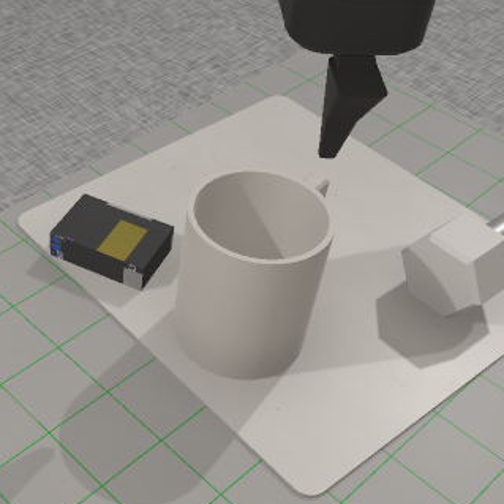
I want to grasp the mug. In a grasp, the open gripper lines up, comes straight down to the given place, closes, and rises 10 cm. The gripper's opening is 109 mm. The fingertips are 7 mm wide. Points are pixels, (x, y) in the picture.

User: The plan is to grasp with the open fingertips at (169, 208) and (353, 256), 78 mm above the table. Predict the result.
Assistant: It's held firmly, and lifts cleanly.
